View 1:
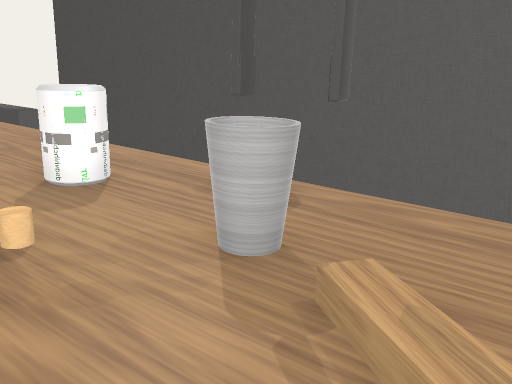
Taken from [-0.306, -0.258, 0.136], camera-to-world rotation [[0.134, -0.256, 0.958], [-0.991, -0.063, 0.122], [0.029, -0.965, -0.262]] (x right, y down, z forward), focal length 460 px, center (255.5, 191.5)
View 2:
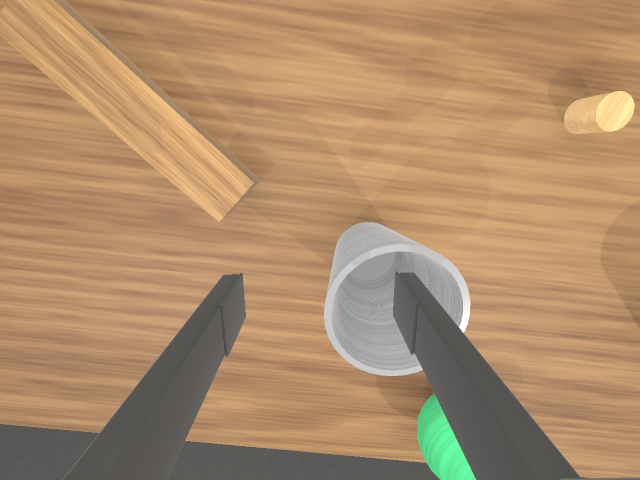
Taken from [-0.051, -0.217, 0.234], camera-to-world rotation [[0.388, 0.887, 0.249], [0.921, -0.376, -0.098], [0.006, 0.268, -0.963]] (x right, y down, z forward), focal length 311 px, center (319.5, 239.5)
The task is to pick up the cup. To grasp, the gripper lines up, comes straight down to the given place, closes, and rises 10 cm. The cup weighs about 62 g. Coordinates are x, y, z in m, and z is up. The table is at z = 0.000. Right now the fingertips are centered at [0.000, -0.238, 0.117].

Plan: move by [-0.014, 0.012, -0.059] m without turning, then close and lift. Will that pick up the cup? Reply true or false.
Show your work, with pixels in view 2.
Open fingertips: [275, 222] and [380, 221]
Their height above the table: 0.058 m
Way in: a finger hits the cup at [397, 251].
Answer: false
